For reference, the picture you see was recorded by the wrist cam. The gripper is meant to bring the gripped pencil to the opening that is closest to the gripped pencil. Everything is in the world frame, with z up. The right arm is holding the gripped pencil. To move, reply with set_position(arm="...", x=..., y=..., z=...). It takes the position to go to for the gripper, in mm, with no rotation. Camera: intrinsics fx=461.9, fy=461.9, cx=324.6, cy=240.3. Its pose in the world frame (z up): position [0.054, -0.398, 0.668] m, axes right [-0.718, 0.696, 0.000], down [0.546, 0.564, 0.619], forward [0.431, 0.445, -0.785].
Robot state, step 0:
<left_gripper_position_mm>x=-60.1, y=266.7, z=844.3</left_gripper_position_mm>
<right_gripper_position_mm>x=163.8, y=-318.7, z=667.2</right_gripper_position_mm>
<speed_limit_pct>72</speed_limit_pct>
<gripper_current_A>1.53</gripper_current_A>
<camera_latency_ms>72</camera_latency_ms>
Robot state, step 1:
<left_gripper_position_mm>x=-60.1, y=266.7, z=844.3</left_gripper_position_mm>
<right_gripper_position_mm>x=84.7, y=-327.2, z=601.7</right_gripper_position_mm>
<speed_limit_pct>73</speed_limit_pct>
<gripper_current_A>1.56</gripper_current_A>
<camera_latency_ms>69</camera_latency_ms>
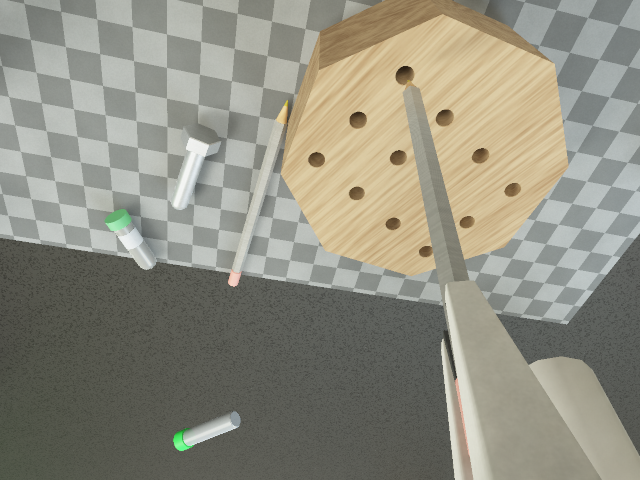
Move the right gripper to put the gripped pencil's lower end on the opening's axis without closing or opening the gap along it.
set_position(arm="right", x=85.4, y=-326.7, z=601.7)
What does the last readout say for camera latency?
69 ms
